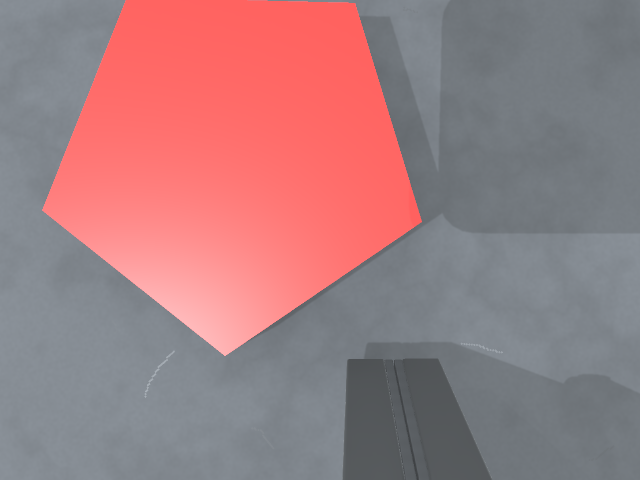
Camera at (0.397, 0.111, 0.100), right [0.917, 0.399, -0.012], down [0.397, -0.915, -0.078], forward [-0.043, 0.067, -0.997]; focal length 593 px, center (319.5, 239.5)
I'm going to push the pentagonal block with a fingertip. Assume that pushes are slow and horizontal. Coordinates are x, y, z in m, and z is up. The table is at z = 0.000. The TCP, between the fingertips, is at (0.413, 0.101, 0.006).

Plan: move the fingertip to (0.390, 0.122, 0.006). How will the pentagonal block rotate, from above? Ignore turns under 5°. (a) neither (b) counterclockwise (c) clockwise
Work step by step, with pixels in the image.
The push goes from (392, 386) to (313, 203).
In the image, it goes mostly up.
The center of mass is at (240, 164).
The push's line passes right of the center of mass.
Pushing up, right of the center of mass, turns it counterclockwise.
Answer: b

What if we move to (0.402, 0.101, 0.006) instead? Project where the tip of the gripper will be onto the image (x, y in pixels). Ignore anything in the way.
(328, 358)

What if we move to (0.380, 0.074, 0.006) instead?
(129, 463)
